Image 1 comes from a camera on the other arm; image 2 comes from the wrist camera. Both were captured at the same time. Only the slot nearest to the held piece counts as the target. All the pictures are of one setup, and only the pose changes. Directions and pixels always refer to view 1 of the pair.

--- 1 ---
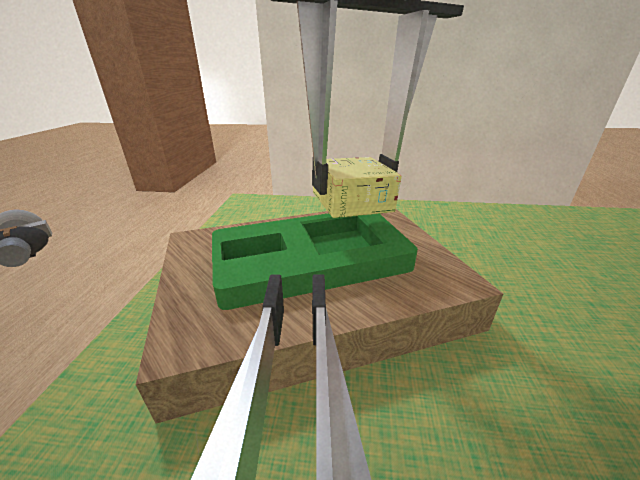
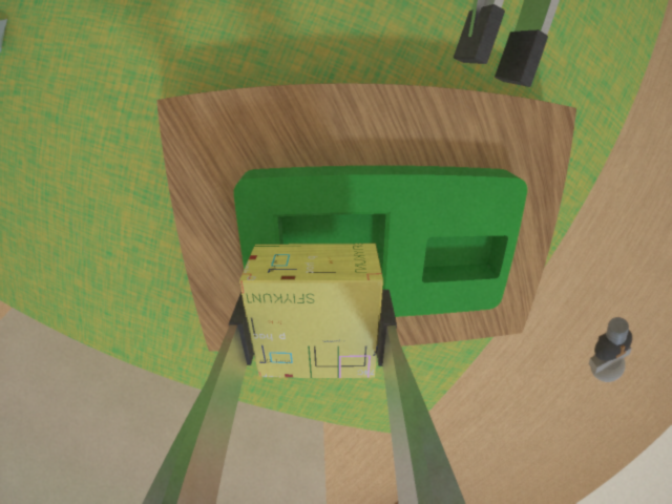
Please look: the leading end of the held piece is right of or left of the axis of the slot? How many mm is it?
Right, 8 mm

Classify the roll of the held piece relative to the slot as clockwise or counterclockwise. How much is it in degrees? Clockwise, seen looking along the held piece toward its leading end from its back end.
0 deg

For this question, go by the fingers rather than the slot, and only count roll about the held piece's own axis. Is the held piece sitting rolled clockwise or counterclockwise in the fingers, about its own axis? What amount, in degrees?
0 deg

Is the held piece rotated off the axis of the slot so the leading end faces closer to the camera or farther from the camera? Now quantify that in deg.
Closer, 1 deg
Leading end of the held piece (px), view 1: (351, 202)
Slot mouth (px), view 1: (341, 231)
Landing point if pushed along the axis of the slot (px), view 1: (350, 230)

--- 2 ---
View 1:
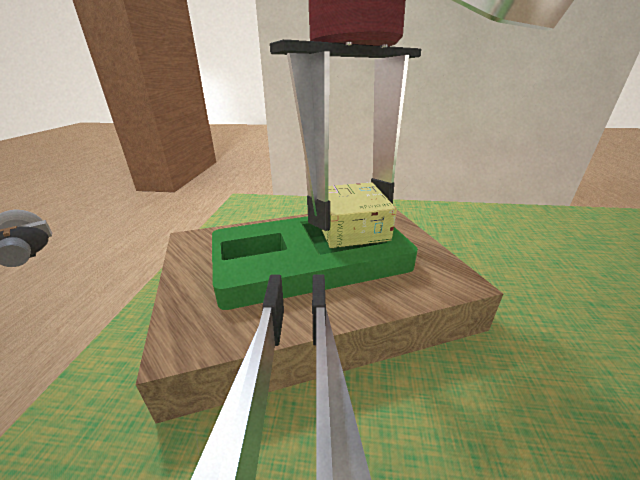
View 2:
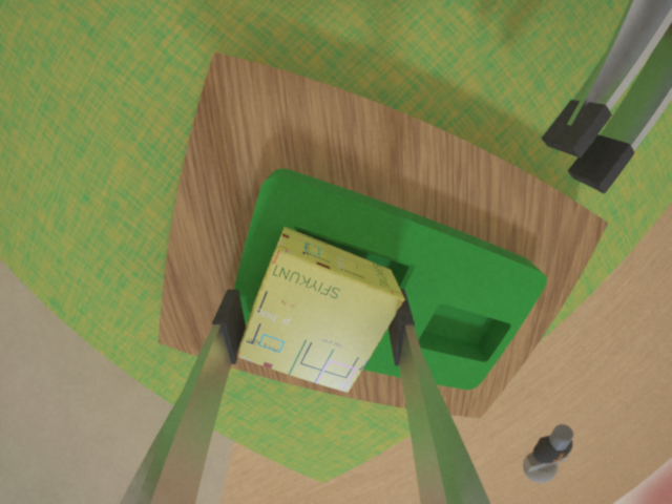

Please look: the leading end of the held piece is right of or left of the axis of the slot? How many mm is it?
Right, 9 mm

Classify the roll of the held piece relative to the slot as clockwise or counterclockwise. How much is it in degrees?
Clockwise, 5 deg

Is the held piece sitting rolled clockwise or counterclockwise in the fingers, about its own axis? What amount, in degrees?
Clockwise, 25 deg

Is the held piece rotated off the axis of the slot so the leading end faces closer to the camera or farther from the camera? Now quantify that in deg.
Farther, 3 deg
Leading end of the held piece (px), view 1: (351, 228)
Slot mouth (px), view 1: (341, 231)
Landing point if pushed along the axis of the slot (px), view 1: (351, 230)

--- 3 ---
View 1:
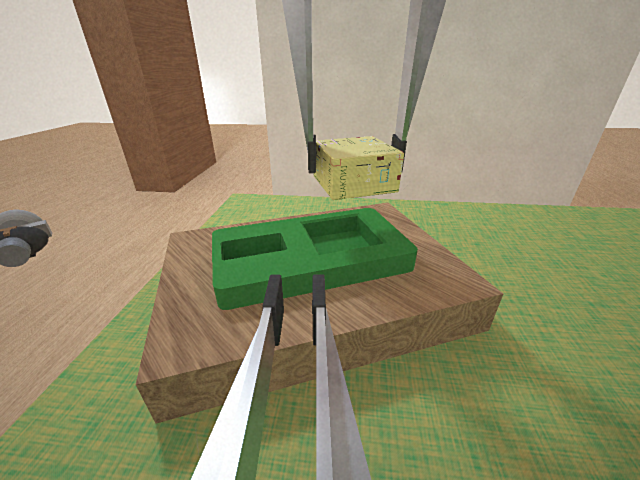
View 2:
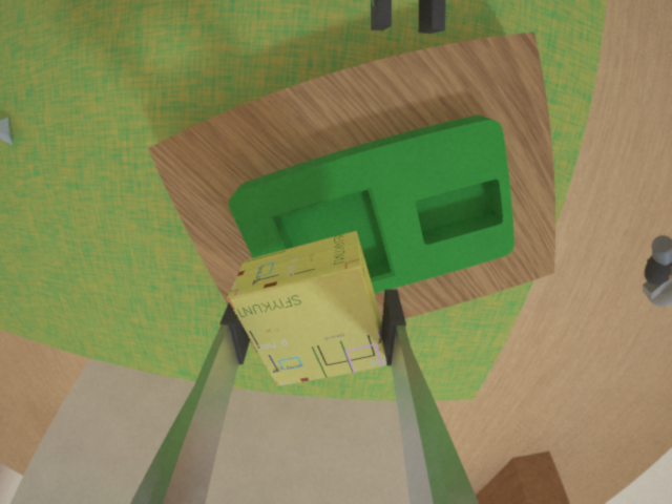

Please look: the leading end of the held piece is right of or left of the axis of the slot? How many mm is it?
Right, 9 mm

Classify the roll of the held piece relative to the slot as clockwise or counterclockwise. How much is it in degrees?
Clockwise, 1 deg

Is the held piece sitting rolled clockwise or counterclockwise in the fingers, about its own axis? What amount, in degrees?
Counterclockwise, 16 deg

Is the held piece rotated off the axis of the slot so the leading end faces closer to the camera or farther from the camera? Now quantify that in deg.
Farther, 1 deg
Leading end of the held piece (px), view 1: (353, 184)
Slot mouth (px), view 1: (341, 231)
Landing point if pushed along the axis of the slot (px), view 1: (350, 230)

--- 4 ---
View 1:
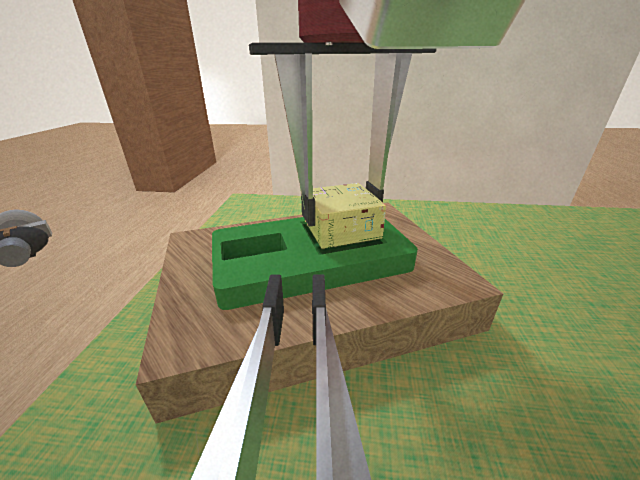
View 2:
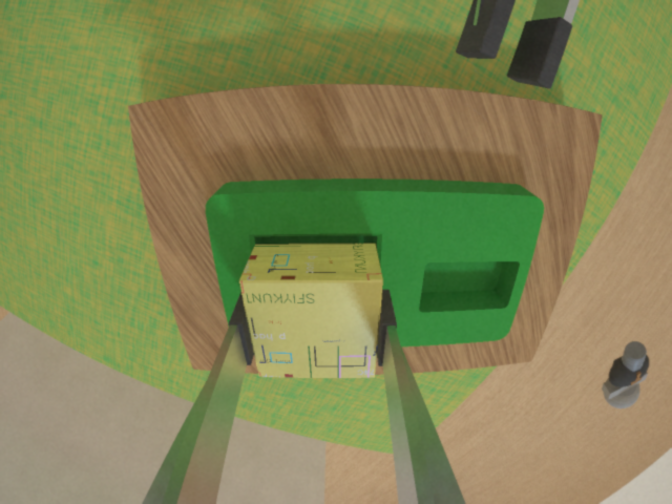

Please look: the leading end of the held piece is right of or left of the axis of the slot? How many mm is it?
0 mm

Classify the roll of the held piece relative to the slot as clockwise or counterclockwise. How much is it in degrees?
0 deg

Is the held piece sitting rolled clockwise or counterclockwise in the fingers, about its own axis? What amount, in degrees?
0 deg

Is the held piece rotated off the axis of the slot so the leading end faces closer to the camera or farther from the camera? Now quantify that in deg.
0 deg
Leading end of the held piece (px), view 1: (341, 229)
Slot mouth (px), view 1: (341, 231)
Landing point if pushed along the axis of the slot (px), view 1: (341, 231)
